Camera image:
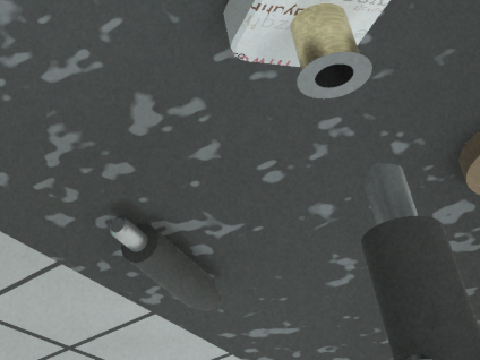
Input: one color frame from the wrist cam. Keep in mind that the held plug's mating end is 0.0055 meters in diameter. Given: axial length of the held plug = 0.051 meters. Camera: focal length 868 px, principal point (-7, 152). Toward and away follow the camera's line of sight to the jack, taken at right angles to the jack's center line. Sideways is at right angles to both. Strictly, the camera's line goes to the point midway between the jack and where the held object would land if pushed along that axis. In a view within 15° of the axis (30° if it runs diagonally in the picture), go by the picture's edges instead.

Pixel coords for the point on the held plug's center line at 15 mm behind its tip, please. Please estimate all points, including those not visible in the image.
(409, 262)
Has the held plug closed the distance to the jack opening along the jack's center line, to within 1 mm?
no
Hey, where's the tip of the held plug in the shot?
(380, 169)
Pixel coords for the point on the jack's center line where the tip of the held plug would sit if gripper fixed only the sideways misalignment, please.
(368, 189)
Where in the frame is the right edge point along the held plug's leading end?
(395, 166)
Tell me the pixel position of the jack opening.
(334, 75)
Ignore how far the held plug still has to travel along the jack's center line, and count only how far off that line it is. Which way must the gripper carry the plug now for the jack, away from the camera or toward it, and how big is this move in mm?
Away from the camera, 4 mm.
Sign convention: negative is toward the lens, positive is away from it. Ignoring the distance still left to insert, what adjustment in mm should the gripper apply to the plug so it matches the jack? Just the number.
4
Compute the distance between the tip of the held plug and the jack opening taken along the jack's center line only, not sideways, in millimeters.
22 mm
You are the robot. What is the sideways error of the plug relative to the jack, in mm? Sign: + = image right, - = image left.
+2 mm
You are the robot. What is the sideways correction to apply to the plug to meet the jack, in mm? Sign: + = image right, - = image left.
-2 mm
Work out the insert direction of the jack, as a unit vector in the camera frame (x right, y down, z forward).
[0.00, -0.81, 0.58]
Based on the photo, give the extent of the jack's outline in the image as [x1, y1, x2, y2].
[314, 63, 353, 87]
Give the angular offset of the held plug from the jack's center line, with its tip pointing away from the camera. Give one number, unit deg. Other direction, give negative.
0
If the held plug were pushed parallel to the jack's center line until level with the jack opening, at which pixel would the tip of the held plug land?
(344, 55)
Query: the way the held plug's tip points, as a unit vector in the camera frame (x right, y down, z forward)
[0.00, -0.81, 0.58]
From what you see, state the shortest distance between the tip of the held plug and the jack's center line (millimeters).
5 mm
